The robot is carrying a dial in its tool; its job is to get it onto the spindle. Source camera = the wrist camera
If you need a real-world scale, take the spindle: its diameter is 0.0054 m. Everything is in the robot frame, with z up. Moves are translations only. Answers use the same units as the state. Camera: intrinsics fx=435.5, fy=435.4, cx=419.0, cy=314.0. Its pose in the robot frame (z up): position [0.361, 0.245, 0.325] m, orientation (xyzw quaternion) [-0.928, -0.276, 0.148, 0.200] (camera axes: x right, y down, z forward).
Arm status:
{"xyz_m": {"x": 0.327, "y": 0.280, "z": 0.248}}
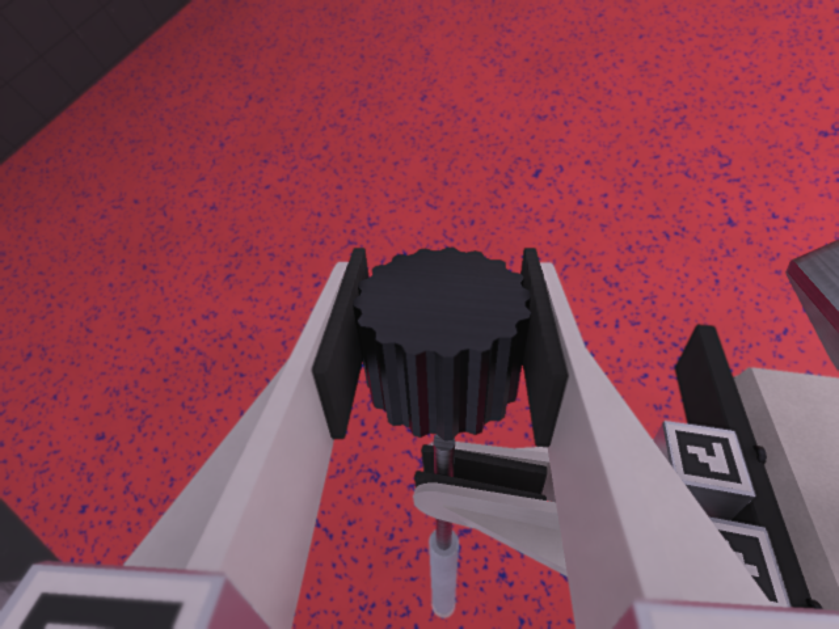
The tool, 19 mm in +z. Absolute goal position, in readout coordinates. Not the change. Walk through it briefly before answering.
Now at {"x": 0.327, "y": 0.280, "z": 0.248}
Move by {"x": 0.000, "y": 0.000, "z": 0.019}
x: 0.327 + 0.000 = 0.327
y: 0.280 + 0.000 = 0.280
z: 0.248 + 0.019 = 0.267
So: {"x": 0.327, "y": 0.280, "z": 0.267}
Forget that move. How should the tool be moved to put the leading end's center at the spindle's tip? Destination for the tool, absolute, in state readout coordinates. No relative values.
{"x": 0.330, "y": 0.271, "z": 0.226}
